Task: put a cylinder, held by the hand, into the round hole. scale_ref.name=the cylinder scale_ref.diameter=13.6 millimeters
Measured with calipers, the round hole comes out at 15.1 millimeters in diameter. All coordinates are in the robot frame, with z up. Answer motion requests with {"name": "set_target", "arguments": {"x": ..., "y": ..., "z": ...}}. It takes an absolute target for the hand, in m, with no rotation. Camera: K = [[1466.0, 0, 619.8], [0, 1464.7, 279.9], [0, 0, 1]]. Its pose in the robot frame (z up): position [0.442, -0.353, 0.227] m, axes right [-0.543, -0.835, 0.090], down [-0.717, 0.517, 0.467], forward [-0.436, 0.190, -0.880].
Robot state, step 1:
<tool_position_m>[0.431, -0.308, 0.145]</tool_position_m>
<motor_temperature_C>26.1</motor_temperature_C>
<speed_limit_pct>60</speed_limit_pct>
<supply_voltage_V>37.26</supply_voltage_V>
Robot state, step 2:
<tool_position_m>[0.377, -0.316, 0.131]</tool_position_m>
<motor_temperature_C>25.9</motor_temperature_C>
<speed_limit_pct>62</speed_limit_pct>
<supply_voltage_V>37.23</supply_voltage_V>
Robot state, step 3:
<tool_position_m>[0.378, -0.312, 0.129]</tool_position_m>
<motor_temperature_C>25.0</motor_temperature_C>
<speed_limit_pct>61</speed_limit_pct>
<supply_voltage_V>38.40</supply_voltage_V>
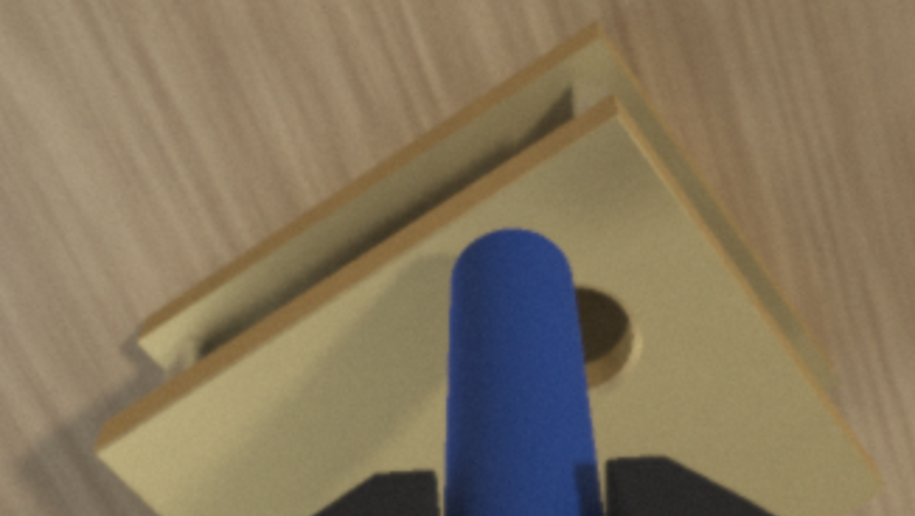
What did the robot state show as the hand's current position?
[0.378, -0.312, 0.129]

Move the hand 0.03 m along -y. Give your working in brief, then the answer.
Now at [0.378, -0.312, 0.129]
Move by [0.000, -0.030, 0.000]
x: 0.378 + 0.000 = 0.378
y: -0.312 - 0.030 = -0.342
z: 0.129 + 0.000 = 0.129
=> {"name": "set_target", "arguments": {"x": 0.378, "y": -0.342, "z": 0.129}}

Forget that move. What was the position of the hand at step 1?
[0.431, -0.308, 0.145]

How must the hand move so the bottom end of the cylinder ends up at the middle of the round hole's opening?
{"name": "set_target", "arguments": {"x": 0.361, "y": -0.310, "z": 0.118}}
